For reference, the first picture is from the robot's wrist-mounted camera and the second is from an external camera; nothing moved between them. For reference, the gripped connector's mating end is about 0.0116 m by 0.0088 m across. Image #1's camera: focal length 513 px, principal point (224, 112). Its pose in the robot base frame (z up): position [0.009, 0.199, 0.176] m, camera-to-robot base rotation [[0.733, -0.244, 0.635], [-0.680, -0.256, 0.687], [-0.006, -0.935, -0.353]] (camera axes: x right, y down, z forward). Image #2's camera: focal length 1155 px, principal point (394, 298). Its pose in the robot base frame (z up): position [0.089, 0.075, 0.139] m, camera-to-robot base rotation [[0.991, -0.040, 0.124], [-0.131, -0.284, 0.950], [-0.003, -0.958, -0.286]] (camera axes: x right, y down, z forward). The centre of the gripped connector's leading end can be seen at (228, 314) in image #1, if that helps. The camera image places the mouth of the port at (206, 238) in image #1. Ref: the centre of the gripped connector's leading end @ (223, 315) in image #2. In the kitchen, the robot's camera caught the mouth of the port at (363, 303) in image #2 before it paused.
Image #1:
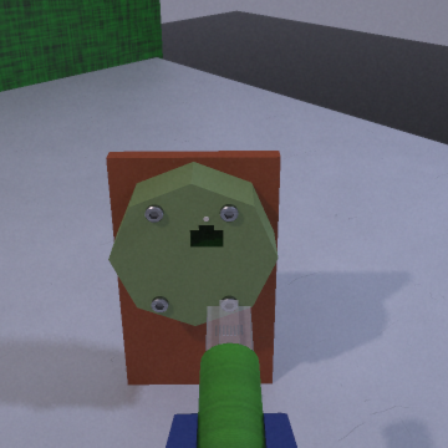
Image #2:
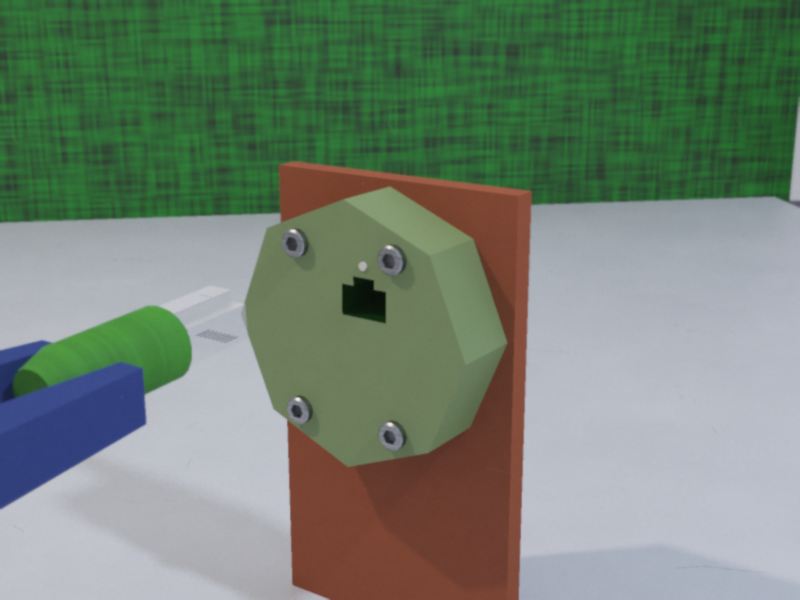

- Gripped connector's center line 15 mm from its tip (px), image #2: (164, 341)
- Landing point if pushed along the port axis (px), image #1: (227, 210)
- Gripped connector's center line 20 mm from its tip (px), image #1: (230, 379)
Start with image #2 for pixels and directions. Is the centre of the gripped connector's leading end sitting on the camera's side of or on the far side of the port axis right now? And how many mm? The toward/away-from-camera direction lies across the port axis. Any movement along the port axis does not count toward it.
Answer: 12 mm to the camera's side
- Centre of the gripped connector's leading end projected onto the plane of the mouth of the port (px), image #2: (391, 255)
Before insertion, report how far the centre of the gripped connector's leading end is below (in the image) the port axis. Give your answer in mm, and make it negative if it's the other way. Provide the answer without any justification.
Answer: -8
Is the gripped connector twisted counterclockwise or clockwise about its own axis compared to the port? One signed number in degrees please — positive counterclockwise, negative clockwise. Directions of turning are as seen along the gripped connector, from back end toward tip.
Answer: 0
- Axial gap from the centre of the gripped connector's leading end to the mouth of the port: 53 mm
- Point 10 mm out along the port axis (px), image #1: (205, 254)
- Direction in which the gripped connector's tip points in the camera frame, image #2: [0.57, -0.29, 0.77]
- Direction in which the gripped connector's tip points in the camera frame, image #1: [0.00, -0.40, 0.91]
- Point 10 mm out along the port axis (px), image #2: (336, 314)
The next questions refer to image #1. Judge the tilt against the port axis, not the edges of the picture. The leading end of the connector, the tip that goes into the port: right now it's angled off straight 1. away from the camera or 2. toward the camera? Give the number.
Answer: 2
